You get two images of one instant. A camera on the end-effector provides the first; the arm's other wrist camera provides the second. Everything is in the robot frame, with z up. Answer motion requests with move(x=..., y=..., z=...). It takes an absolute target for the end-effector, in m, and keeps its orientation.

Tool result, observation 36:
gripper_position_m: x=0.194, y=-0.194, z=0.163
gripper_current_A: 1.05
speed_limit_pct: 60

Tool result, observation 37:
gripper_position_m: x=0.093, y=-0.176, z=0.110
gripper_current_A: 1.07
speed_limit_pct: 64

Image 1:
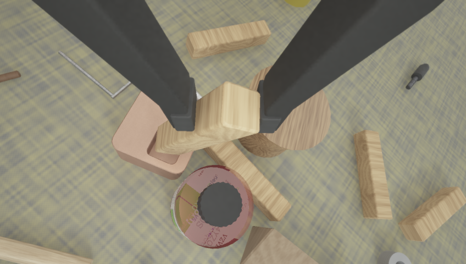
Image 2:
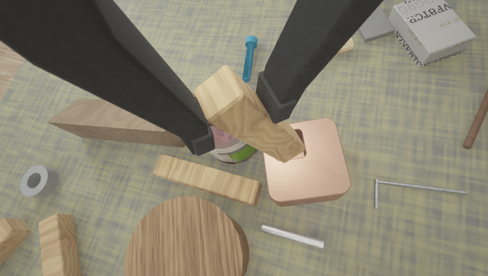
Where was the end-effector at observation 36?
x=0.194, y=-0.194, z=0.163
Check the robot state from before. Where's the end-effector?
x=0.093, y=-0.176, z=0.110
